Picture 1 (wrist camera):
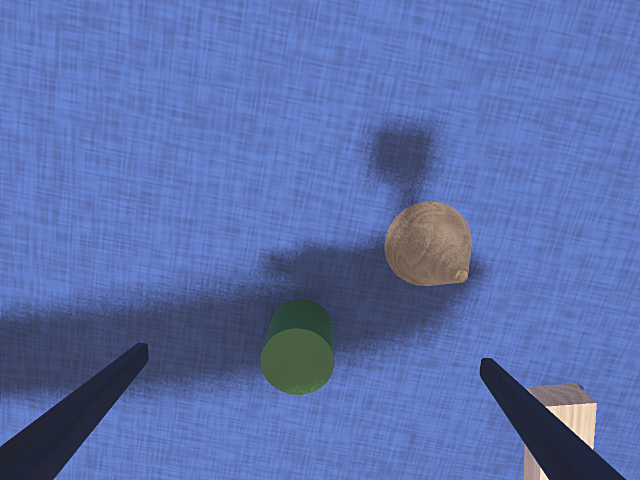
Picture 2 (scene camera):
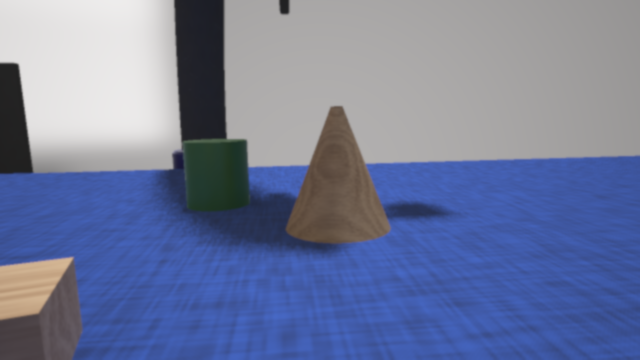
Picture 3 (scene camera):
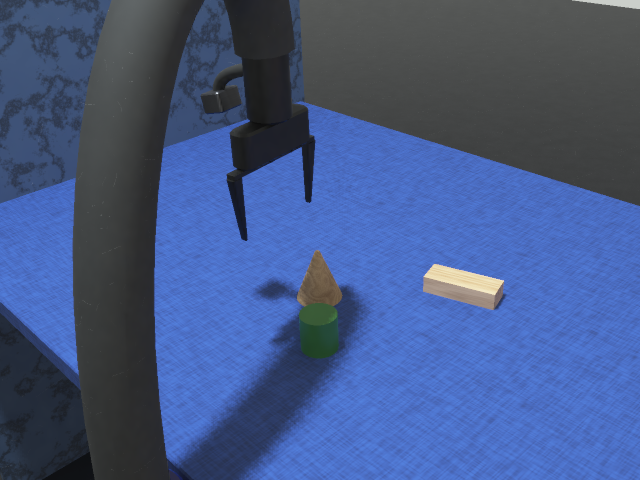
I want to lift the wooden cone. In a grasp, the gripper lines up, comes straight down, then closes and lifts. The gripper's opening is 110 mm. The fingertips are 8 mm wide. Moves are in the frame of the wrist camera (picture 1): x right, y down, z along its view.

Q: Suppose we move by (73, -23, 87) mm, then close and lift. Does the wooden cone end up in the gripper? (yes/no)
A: yes

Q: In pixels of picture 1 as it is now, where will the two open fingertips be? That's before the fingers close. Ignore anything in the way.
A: (349, 266) and (548, 274)
